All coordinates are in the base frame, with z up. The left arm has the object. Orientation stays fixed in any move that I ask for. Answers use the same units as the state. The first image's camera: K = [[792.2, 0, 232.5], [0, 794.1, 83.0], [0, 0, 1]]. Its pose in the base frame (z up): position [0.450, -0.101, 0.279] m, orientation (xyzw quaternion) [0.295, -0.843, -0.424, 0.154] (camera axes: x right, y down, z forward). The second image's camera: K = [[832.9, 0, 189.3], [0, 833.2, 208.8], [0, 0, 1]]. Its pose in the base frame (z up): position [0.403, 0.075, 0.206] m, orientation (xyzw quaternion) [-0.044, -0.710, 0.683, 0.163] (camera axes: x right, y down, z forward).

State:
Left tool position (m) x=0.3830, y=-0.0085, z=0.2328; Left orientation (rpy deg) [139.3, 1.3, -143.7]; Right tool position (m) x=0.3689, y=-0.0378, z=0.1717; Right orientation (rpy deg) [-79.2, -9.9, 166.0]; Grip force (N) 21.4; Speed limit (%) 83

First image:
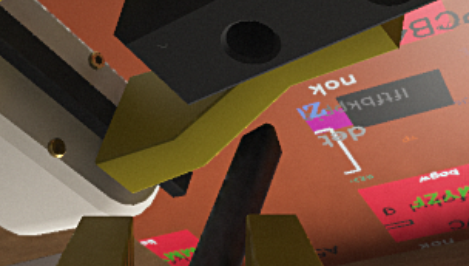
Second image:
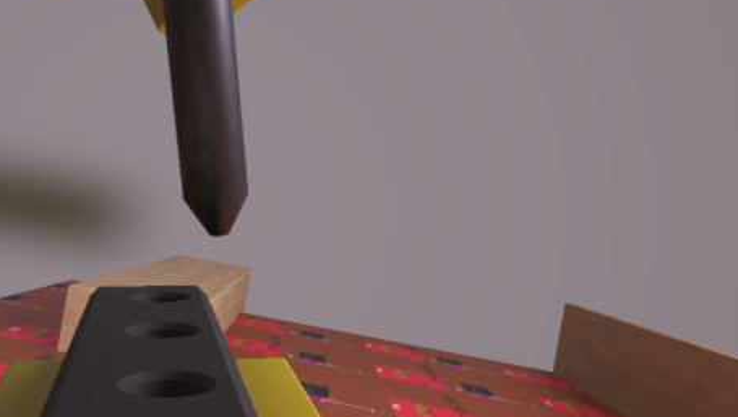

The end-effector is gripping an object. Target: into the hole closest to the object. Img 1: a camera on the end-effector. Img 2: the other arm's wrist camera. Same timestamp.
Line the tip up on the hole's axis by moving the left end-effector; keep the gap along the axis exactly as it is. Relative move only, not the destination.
x=0.0062, y=0.0003, z=-0.0011
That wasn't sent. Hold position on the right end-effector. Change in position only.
x=0.0000, y=0.0000, z=0.0000
